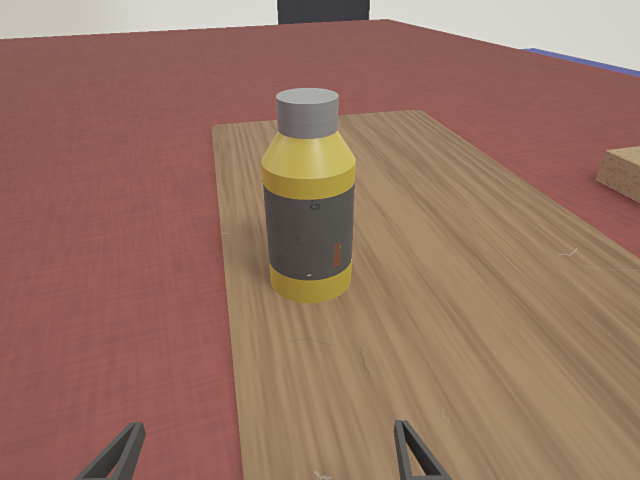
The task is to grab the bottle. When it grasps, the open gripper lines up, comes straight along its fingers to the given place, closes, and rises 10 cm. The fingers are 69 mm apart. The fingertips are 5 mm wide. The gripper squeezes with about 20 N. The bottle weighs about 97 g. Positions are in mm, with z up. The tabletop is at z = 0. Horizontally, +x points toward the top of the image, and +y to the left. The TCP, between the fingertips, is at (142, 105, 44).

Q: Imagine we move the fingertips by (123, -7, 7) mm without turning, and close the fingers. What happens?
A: It's held firmly, and lifts cleanly.

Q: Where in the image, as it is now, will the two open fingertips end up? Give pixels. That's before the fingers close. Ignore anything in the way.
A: (237, 200) and (375, 199)

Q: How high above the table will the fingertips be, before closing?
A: 51 mm

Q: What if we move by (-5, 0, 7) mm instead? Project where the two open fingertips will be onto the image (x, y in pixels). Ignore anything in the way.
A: (132, 429) and (399, 427)

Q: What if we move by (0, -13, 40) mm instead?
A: (165, 318) and (467, 316)

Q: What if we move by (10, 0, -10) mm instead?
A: (161, 421) and (387, 419)

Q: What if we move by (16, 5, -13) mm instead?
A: (154, 409) and (369, 407)

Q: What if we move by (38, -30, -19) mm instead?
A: (271, 367) and (457, 366)

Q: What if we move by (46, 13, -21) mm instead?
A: (161, 356) and (340, 355)

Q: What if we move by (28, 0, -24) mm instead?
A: (184, 399) and (377, 397)

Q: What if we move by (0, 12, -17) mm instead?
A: (114, 463) and (348, 461)
